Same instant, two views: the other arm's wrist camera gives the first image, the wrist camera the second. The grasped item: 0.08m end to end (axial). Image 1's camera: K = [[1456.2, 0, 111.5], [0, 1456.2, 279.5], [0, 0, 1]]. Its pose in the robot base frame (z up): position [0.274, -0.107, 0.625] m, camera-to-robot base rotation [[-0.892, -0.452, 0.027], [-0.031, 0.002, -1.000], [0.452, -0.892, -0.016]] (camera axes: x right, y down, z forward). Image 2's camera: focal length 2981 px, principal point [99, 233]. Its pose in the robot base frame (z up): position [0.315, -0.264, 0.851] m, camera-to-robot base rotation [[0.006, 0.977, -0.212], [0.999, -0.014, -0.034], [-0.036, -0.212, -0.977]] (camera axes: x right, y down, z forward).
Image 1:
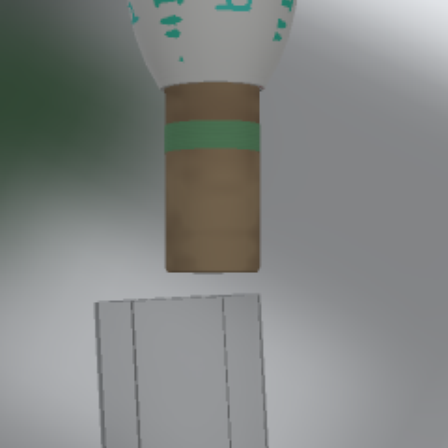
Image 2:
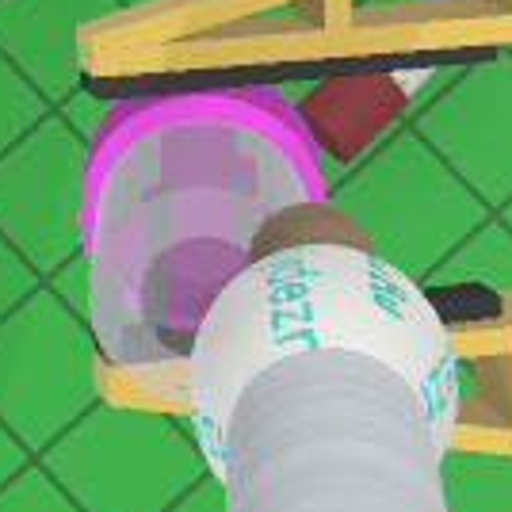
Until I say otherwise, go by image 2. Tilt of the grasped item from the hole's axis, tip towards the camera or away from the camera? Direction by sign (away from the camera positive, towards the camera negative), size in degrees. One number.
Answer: 3.0
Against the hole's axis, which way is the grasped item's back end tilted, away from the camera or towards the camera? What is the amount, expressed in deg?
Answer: 3.0° towards
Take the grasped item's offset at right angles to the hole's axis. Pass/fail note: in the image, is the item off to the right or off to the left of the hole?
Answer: Off to the right
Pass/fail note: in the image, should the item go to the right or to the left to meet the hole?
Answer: To the left
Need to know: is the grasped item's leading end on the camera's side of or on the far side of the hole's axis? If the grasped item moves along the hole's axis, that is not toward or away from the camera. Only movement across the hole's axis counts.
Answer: Camera's side
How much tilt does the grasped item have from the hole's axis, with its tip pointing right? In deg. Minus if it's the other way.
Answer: 0.6
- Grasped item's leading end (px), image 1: [212, 272]
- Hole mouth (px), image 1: [177, 298]
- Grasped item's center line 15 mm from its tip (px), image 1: [212, 125]
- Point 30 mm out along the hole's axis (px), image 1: [162, 20]
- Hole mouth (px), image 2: [204, 298]
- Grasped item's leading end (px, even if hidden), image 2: [310, 262]
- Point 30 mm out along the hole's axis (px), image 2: [206, 441]
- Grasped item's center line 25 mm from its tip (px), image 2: [319, 359]
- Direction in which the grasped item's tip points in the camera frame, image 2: [0.04, -0.25, 0.97]
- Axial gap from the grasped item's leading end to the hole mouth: 2.6 mm
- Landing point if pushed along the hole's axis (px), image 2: [308, 252]
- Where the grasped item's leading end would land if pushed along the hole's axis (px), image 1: [213, 297]
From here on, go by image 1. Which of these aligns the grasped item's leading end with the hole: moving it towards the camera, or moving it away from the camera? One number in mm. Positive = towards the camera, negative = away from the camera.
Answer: -8.0
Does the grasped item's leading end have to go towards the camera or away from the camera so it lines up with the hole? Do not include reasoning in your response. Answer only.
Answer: Away
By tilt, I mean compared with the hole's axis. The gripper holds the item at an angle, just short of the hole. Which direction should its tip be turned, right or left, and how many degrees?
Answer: Right, 2.9 degrees
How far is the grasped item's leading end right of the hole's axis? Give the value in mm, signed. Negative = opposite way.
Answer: 3.8
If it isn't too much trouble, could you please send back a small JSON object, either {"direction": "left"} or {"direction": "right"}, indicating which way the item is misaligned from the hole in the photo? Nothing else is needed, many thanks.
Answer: {"direction": "right"}
